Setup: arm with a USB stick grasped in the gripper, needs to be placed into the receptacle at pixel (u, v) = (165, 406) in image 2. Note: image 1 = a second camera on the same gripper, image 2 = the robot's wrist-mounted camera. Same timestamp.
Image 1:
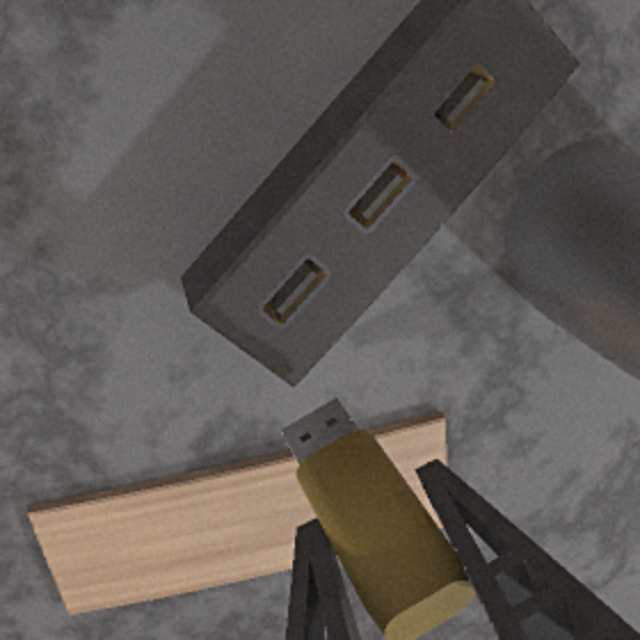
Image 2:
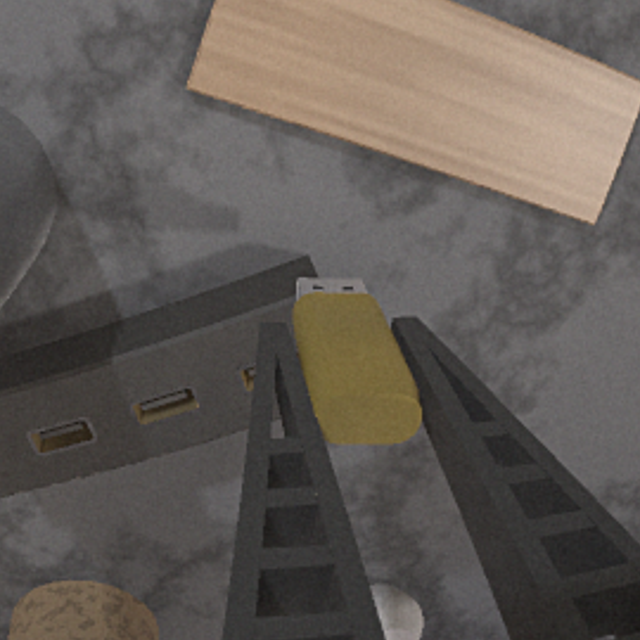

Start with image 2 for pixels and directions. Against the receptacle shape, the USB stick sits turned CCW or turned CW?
CW
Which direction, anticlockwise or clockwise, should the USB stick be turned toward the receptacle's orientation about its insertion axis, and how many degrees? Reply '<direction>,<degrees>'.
anticlockwise,21.5
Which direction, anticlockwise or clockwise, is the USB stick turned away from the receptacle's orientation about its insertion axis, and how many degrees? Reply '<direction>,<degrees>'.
clockwise,21.5
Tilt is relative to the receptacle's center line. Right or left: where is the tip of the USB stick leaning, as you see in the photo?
right
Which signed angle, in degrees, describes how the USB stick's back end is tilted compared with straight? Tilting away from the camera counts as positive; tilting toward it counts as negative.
-4.1°
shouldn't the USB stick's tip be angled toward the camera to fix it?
yes
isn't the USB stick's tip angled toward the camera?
no
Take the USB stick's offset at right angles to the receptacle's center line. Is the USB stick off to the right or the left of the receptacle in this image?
The right
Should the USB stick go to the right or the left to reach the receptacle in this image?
The left
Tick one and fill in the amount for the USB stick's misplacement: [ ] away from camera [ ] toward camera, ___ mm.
Toward camera, 23.9 mm
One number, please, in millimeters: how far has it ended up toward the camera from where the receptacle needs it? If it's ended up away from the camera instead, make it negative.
+23.9 mm
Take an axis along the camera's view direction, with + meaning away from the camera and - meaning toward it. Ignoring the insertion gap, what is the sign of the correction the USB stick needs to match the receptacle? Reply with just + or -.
+
